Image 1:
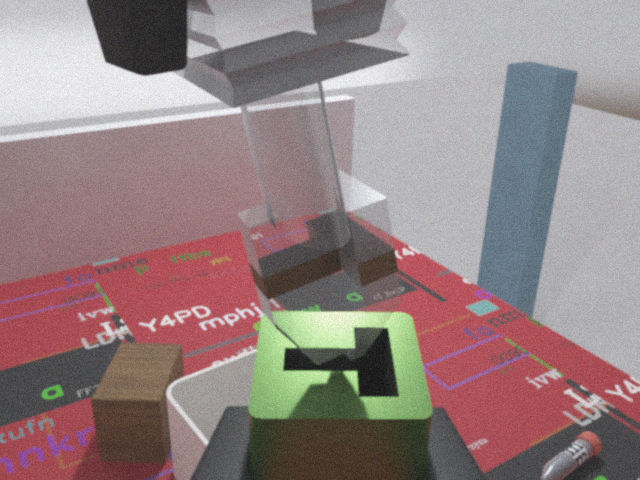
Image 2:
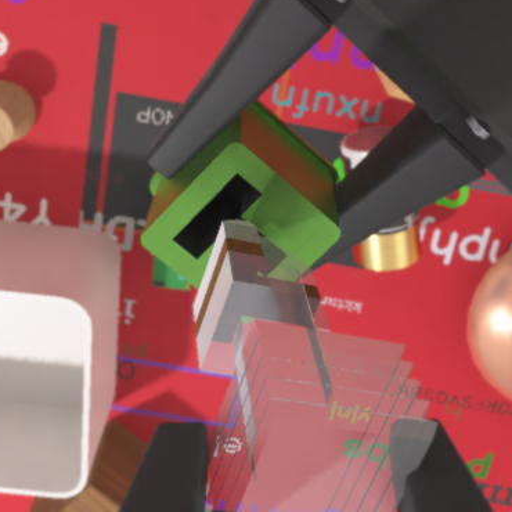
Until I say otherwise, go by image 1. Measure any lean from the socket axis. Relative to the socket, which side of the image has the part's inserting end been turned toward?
Right
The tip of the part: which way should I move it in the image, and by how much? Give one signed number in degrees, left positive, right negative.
11°
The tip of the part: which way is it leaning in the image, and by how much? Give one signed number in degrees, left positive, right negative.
-11°
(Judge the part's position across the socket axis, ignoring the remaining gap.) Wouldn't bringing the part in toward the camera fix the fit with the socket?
No
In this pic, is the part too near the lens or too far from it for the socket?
Too near
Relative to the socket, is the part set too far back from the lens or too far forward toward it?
Too far forward toward the lens, 2 mm.
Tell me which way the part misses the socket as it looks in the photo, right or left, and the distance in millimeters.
Left, 1 millimeter
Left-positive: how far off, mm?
1 mm
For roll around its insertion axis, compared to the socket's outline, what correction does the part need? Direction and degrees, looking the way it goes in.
Clockwise 25°
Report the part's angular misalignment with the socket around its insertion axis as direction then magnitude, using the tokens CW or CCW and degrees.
CCW 25
